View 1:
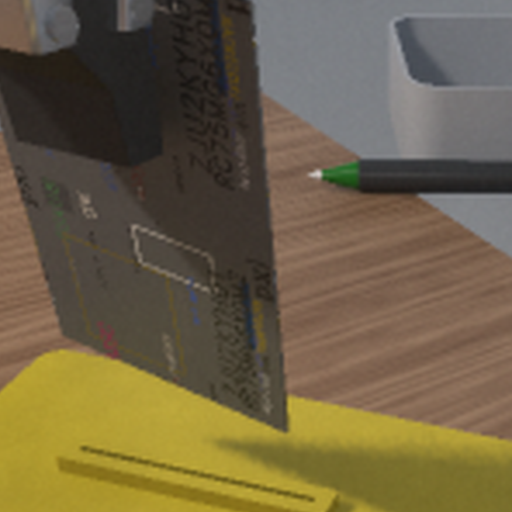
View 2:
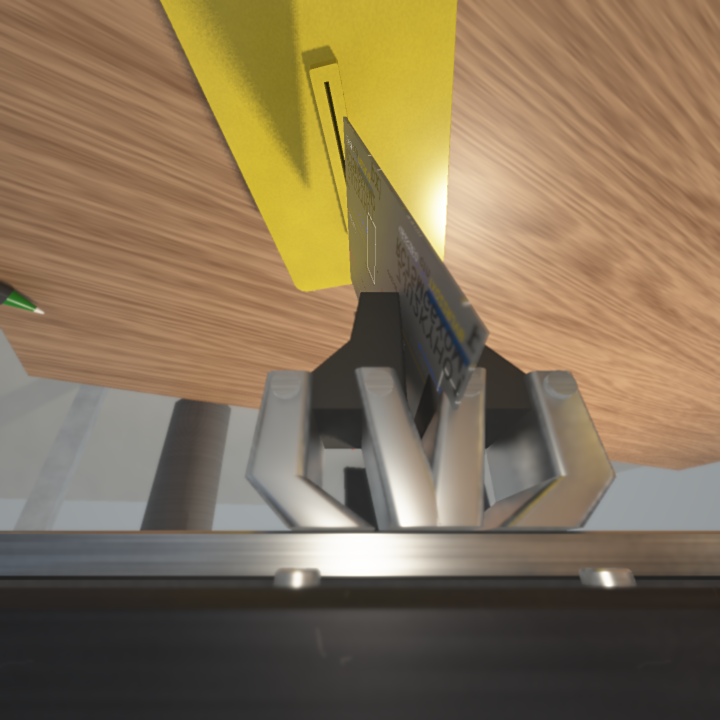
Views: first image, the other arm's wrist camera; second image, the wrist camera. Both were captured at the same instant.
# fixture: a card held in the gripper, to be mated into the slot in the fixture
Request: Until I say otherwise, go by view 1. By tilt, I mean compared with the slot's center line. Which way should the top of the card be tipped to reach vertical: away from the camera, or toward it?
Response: away
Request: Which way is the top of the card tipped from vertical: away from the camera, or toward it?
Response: toward
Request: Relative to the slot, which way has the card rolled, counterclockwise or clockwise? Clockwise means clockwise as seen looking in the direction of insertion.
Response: clockwise
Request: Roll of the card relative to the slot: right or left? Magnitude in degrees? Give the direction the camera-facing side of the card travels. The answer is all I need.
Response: left, 10.0°
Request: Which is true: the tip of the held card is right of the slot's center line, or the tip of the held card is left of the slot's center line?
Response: left
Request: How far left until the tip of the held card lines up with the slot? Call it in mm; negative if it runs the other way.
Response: -2
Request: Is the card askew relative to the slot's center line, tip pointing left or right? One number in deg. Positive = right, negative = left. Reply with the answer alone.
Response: +1.5
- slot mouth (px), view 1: (195, 473)
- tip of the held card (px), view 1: (172, 382)
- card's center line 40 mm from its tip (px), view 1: (140, 217)
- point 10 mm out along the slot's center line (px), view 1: (189, 435)
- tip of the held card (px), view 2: (348, 212)
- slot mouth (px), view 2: (345, 171)
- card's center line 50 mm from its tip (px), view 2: (388, 307)
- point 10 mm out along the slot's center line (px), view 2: (346, 186)
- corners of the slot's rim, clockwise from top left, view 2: (324, 85), (329, 84), (359, 231), (356, 232)
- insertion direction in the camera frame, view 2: [-0.06, -0.84, 0.55]
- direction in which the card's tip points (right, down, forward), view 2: [-0.22, -0.75, 0.62]
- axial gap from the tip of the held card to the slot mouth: 23 mm
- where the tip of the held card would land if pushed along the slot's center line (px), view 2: (346, 176)
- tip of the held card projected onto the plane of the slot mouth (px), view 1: (186, 471)
